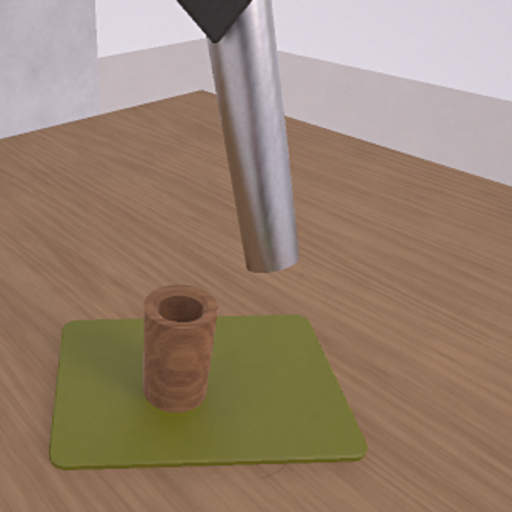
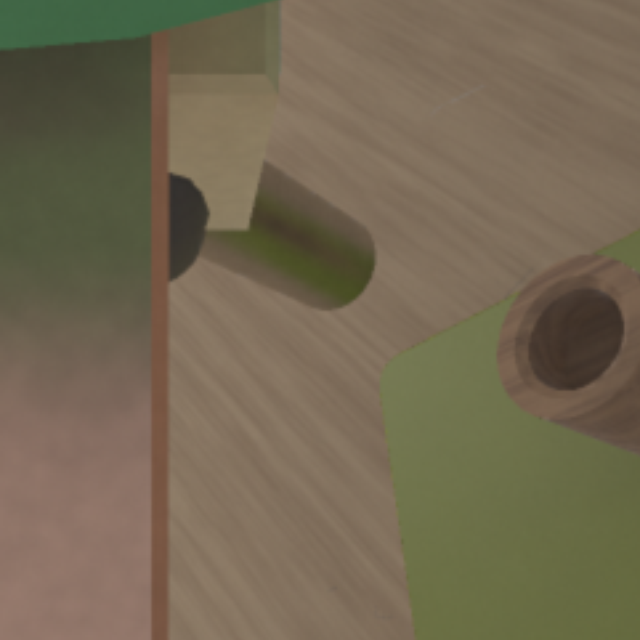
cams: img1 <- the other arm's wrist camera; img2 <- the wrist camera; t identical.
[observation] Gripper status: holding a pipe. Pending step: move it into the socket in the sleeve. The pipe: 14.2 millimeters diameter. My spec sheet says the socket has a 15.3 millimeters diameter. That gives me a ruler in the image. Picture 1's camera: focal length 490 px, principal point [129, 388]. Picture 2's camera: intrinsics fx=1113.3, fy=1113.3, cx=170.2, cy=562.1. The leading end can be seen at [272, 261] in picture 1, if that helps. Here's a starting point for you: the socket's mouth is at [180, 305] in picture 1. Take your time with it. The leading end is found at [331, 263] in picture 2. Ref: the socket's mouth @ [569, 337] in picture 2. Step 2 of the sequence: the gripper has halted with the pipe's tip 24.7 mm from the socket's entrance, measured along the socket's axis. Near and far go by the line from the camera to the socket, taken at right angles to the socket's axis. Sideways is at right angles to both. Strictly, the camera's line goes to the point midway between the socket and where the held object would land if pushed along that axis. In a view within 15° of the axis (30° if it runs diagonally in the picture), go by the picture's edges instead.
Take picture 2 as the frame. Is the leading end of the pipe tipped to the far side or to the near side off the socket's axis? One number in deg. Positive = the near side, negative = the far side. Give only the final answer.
-19.7
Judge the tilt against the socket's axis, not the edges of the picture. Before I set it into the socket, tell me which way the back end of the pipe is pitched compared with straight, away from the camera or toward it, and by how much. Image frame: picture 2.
Toward the camera by 19.7°
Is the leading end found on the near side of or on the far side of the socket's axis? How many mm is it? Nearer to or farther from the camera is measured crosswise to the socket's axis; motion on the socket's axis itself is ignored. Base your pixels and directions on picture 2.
26.4 mm to the far side
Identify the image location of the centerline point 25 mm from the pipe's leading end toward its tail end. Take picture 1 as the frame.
[258, 165]
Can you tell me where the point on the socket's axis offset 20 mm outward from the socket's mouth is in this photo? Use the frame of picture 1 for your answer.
[185, 250]
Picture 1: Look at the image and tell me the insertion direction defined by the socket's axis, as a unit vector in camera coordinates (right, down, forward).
[0.01, 0.71, 0.71]
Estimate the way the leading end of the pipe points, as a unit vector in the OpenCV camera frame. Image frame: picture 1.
[0.29, 0.80, 0.52]
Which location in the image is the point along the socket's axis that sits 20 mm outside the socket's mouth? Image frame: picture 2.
[488, 298]
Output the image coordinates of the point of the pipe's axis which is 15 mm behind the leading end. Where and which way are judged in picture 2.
[287, 238]
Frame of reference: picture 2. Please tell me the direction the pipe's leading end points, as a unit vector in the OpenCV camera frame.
[0.53, 0.00, 0.85]
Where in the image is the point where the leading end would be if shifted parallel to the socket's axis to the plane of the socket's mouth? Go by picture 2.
[432, 307]
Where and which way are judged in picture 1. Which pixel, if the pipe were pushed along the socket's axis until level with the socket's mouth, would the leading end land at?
[256, 333]
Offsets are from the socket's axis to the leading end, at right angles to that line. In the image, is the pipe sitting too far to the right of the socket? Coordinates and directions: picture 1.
Yes
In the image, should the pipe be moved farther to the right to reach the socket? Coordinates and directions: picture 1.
No
